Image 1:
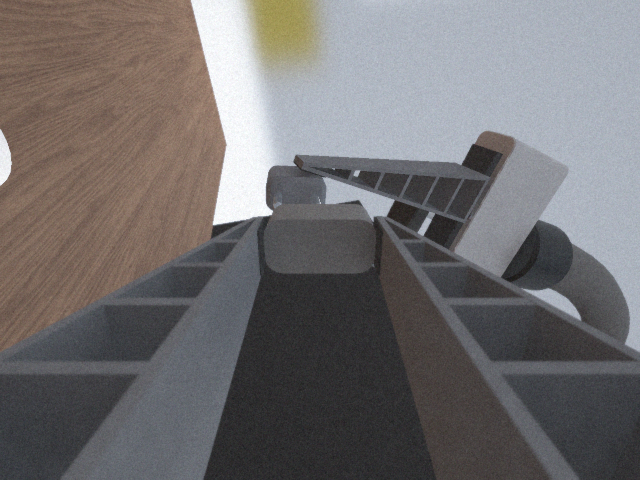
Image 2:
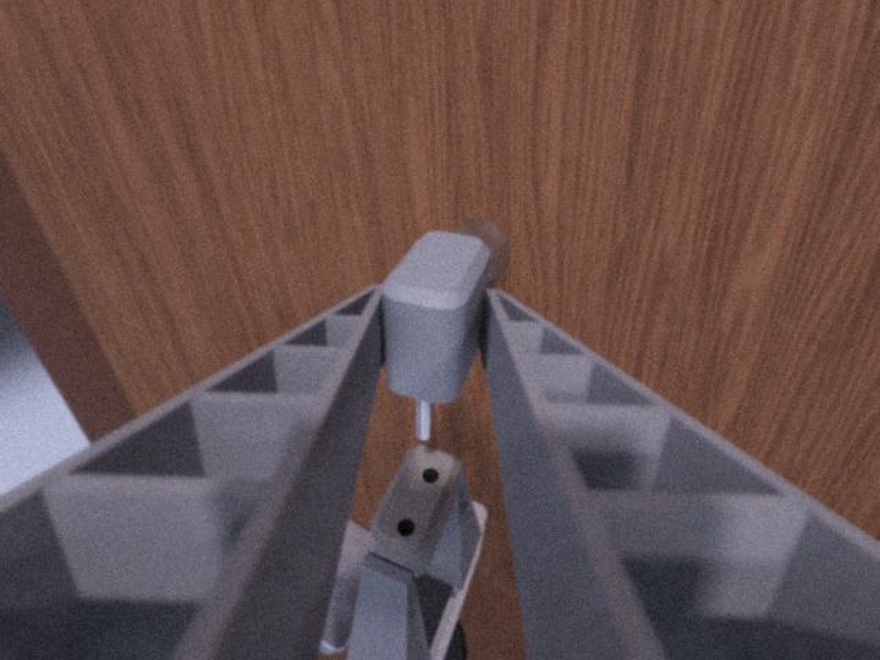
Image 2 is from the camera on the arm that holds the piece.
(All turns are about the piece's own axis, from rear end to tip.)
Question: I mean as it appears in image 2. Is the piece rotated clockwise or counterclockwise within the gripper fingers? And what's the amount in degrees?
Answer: clockwise, 17.4°

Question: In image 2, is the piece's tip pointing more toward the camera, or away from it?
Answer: away

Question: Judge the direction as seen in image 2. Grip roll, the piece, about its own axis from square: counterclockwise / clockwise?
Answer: clockwise
